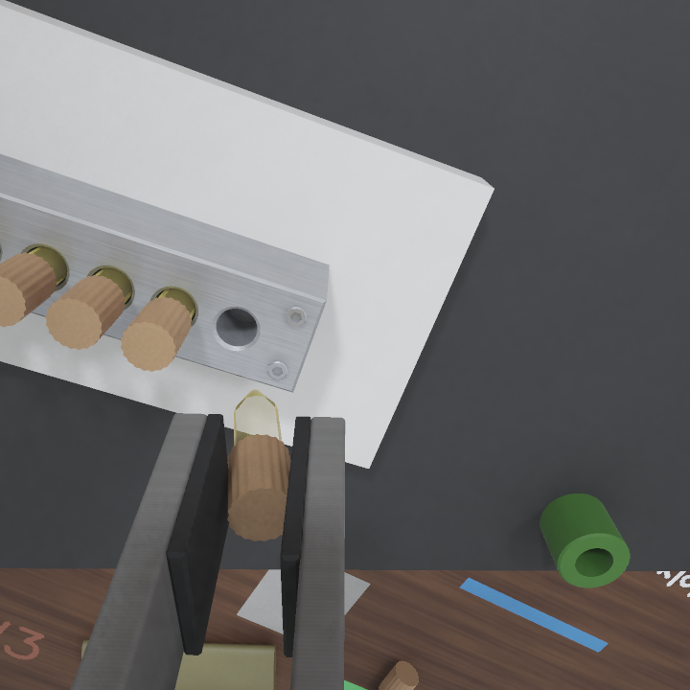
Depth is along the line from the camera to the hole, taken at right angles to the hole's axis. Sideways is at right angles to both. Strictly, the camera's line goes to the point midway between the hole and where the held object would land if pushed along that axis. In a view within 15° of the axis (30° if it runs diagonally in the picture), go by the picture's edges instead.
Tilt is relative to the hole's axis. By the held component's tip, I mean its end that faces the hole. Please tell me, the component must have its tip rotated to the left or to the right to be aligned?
To the right.
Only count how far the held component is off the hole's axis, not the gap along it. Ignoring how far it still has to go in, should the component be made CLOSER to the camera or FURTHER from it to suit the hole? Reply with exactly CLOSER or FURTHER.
CLOSER
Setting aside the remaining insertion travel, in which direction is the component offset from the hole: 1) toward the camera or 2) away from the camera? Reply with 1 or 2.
2
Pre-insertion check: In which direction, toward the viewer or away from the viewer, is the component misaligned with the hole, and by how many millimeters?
Away from the viewer, 4 mm
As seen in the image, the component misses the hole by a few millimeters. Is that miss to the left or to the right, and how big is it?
To the right, 8 mm
